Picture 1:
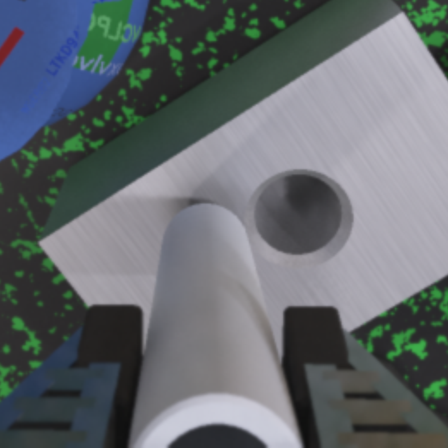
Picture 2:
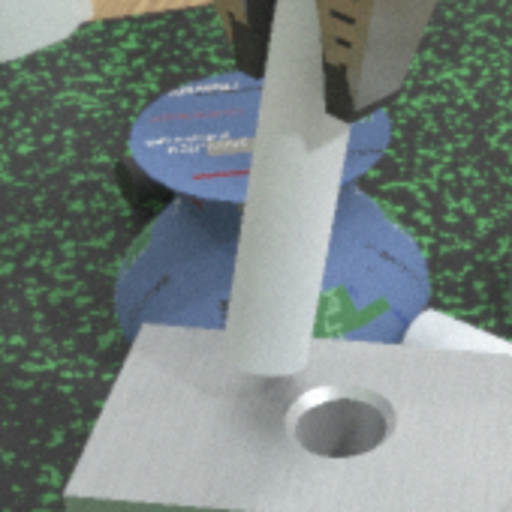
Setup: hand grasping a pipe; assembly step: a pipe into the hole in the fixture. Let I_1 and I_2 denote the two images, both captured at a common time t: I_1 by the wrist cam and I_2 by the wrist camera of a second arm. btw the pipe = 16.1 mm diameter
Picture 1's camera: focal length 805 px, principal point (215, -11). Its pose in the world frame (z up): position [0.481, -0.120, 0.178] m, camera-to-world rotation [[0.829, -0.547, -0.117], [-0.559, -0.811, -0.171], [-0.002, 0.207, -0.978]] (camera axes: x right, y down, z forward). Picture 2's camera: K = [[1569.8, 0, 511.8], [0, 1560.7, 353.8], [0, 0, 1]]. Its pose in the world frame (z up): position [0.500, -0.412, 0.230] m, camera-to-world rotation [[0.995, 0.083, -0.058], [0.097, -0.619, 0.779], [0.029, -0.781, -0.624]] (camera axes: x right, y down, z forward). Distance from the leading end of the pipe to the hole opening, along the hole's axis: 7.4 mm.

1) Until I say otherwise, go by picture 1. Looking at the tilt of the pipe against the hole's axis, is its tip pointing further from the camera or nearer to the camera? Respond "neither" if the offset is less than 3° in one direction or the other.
Further
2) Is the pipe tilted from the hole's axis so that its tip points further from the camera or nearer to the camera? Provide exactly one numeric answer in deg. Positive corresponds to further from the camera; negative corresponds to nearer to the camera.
+15
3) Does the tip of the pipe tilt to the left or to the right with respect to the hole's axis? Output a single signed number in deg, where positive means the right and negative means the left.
-3
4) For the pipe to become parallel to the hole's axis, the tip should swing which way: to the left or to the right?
Right
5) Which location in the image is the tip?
(205, 247)
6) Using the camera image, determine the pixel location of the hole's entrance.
(299, 219)
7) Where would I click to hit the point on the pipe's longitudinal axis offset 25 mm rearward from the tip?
(207, 289)
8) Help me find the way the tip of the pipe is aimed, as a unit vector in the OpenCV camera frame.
[-0.02, 0.06, 1.00]
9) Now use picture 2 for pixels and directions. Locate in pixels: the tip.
(264, 354)
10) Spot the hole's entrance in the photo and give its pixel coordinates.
(340, 420)
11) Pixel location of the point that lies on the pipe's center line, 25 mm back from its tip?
(284, 237)
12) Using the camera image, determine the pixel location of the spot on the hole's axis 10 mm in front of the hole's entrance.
(338, 379)
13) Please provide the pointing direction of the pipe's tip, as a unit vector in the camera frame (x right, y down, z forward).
[-0.22, 0.87, 0.45]
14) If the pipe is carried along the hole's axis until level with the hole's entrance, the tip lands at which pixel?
(267, 384)
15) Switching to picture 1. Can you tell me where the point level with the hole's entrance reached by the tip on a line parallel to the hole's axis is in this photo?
(205, 227)
